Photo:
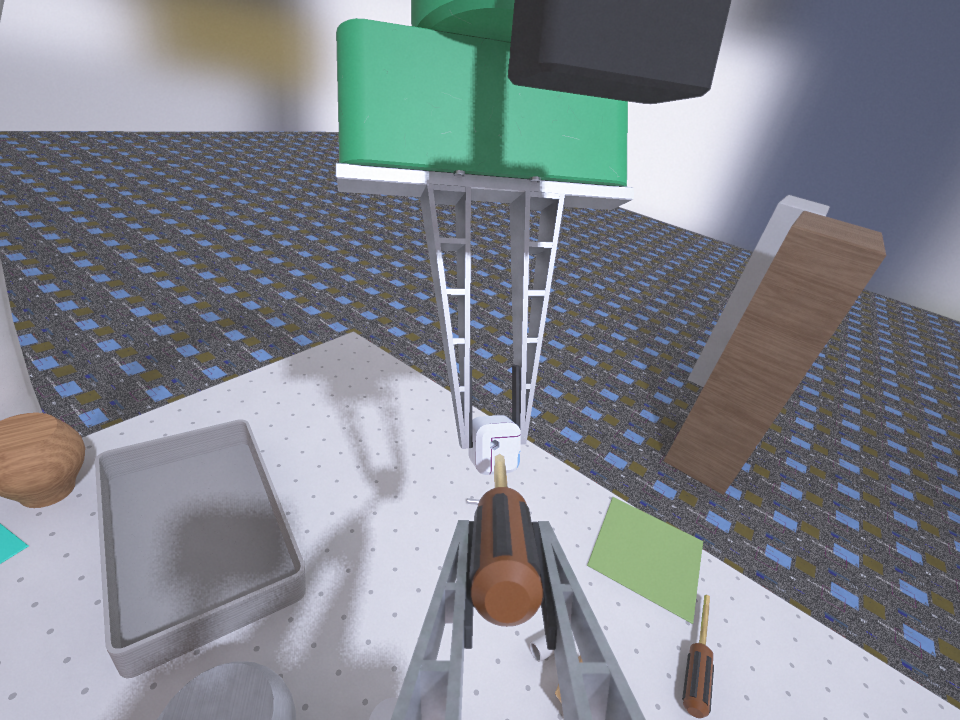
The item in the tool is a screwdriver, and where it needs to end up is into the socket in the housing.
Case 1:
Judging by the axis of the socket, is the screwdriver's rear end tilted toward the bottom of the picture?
No
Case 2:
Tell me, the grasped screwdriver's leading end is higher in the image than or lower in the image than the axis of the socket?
Lower
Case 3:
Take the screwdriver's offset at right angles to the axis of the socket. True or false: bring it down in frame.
False
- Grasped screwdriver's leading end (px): [499, 458]
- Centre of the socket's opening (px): [494, 445]
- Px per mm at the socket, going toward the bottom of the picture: 2.2
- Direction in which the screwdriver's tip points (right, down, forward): [0.02, -0.12, 0.99]
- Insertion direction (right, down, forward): [-0.26, -0.14, 0.96]
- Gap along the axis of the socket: 12.0 mm
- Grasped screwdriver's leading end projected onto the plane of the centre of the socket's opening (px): [491, 449]
